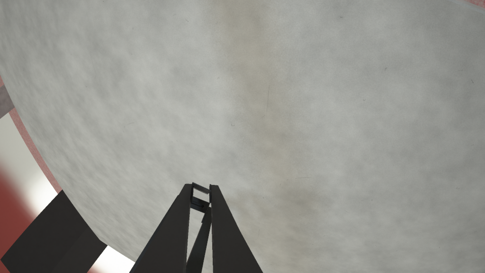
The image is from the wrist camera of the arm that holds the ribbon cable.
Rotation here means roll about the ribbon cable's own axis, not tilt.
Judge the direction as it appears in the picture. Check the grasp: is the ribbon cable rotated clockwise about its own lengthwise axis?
yes
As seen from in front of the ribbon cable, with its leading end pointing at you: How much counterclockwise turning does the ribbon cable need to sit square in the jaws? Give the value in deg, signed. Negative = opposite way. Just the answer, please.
-21.7
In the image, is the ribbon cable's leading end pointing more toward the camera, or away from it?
away
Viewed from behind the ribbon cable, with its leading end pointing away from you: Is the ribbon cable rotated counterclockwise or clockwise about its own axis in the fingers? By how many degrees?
clockwise, 21.7 deg
